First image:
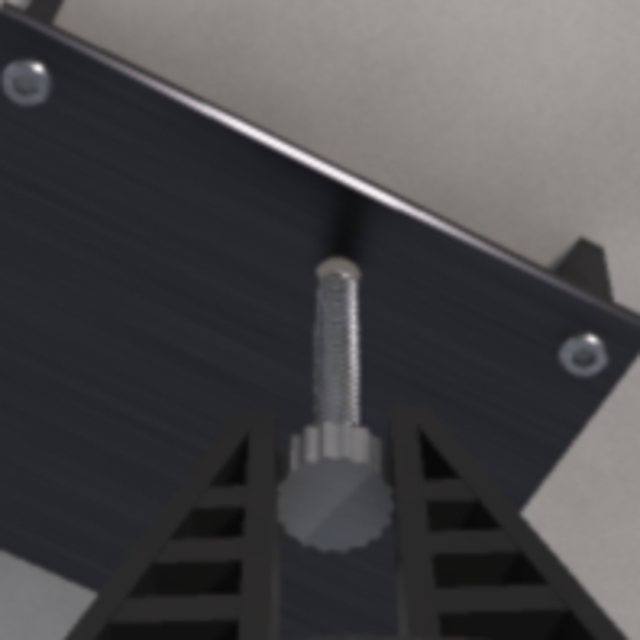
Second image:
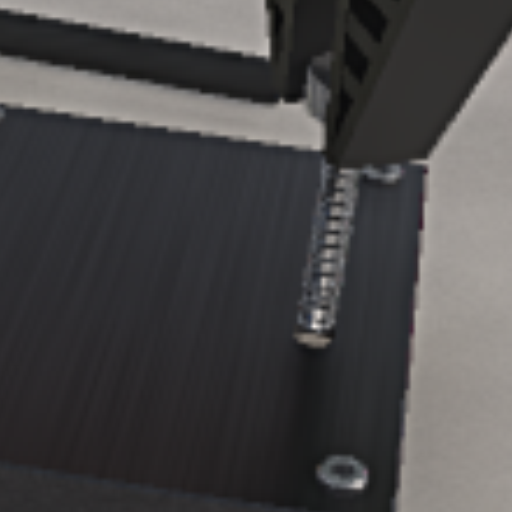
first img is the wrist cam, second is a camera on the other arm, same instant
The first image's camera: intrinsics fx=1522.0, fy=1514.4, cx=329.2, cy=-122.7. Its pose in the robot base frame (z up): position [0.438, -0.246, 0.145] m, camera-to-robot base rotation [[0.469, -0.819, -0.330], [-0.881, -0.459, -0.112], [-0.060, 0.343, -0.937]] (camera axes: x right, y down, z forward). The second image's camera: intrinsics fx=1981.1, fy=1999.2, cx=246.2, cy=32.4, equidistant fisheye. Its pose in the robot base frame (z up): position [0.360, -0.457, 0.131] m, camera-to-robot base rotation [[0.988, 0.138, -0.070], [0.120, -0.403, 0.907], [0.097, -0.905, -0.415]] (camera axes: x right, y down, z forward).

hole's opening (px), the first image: (338, 277)
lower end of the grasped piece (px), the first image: (337, 286)
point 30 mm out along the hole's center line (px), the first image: (317, 498)
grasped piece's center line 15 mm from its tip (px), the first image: (336, 386)
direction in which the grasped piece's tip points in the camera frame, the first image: [0.01, -0.34, 0.94]
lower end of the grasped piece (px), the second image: (315, 321)
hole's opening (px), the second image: (313, 333)
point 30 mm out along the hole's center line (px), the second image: (348, 75)
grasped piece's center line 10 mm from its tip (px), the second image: (329, 241)
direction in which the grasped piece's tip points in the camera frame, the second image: [-0.12, 0.88, 0.45]
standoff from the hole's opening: 1.5 mm
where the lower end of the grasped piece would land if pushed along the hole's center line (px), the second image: (314, 333)
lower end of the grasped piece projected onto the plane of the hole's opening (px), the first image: (338, 277)
